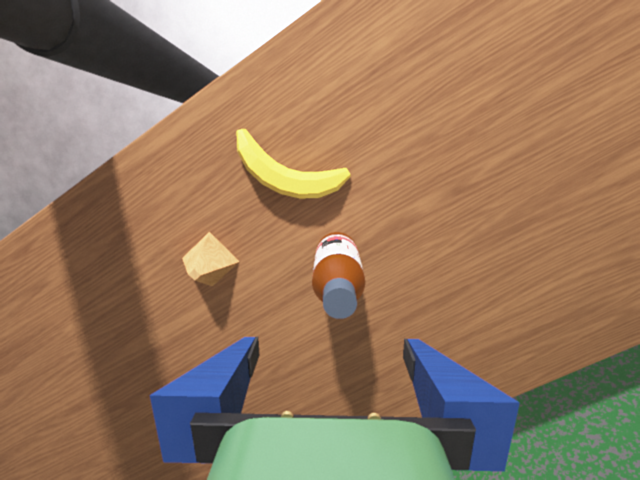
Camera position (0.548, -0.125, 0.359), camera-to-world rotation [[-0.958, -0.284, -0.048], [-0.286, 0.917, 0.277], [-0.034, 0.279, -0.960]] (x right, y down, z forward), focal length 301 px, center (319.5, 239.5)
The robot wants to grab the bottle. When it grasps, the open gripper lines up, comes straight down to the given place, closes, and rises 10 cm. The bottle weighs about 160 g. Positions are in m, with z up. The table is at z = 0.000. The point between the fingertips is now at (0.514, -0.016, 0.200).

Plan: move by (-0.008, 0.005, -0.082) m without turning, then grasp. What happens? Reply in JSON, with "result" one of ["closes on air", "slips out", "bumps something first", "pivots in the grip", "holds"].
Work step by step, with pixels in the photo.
Open fingertips: (288, 295) and (388, 296)
Their height above the table: 0.119 m
Way in: clear.
The fingers overlap it by 0.017 m from their tips.
Width at the pads: 0.027 m
Once gripped, the pads press on it head-on.
Weight: about 160 g
Center of mass: (337, 268), 0.002 m horizontally from the middle of where it's gripped
The pads can hold that.
Answer: {"result": "holds"}

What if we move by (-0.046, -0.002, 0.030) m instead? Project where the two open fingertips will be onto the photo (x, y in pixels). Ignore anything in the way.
(331, 401) and (502, 404)

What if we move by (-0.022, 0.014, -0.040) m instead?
(294, 336) and (411, 337)
